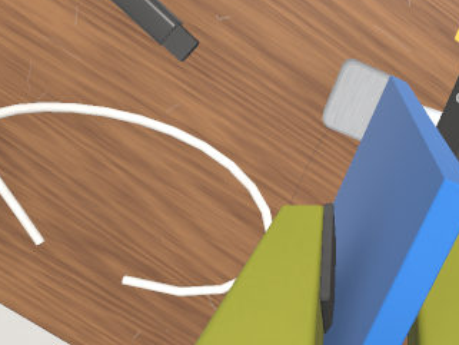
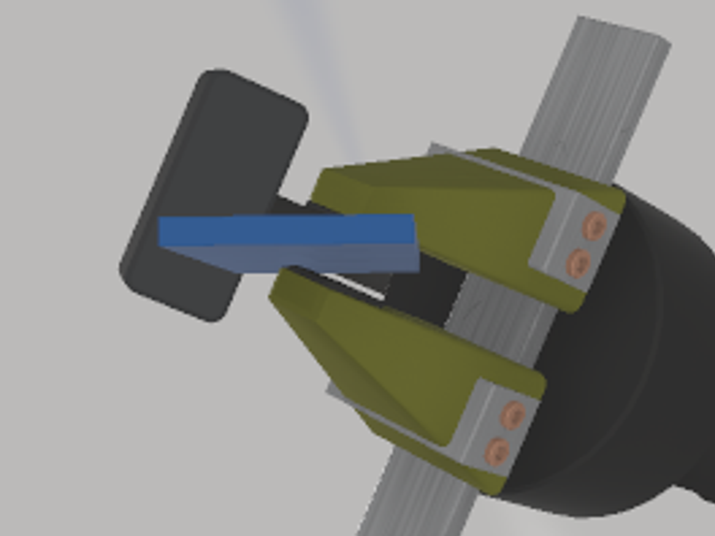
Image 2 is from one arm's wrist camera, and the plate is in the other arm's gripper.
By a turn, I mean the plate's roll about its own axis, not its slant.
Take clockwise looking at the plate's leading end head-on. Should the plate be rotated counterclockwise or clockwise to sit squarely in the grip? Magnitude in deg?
clockwise, 24 degrees

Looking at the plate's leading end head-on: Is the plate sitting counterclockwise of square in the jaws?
yes

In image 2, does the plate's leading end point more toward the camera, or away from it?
toward
